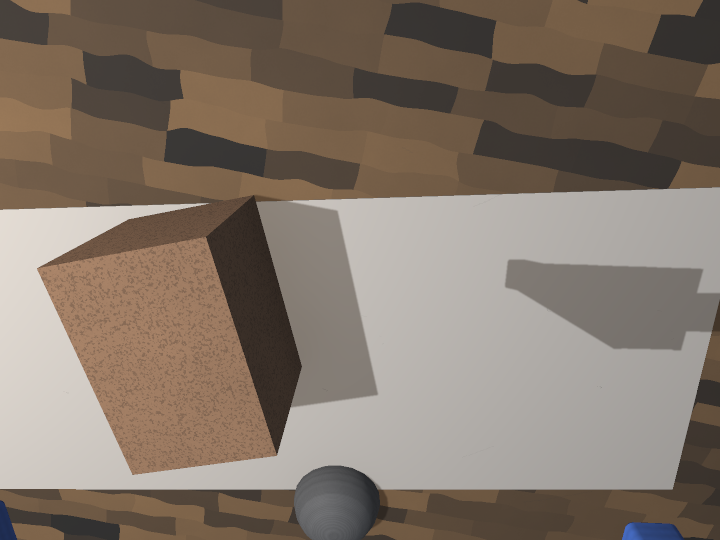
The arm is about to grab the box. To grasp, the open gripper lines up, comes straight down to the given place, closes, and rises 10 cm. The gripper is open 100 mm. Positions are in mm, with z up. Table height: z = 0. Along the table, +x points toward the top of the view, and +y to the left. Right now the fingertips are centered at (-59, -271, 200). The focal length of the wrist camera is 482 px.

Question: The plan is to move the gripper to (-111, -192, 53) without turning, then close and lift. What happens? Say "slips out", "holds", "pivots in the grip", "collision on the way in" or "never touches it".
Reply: holds

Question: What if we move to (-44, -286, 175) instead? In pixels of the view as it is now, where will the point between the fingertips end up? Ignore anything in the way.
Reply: (394, 378)
